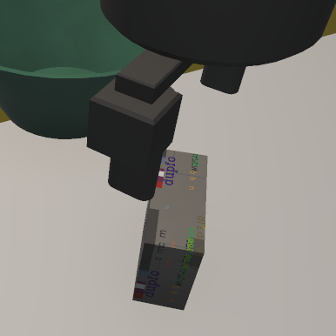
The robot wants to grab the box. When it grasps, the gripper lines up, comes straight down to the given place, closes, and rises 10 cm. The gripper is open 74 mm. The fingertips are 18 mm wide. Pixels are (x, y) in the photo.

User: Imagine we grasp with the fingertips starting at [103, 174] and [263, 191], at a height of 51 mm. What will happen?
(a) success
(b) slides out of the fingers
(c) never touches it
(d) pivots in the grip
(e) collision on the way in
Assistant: c
